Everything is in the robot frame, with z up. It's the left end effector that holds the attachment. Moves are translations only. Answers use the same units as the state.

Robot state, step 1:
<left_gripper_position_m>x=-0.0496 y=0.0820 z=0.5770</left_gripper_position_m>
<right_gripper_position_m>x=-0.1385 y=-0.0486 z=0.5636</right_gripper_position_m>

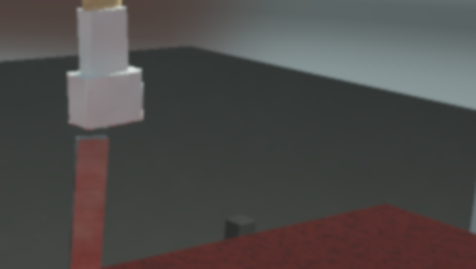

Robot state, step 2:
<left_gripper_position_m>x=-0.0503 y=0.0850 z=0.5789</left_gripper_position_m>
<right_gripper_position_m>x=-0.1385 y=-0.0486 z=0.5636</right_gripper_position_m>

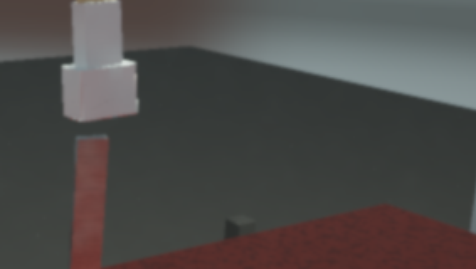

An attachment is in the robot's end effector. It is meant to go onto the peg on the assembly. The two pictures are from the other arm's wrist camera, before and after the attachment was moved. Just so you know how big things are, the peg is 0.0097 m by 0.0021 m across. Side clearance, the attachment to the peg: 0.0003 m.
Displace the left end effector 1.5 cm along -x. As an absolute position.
x=-0.0653 y=0.0850 z=0.5789

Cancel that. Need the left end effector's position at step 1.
x=-0.0496 y=0.0820 z=0.5770

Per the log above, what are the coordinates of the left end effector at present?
x=-0.0503 y=0.0850 z=0.5789
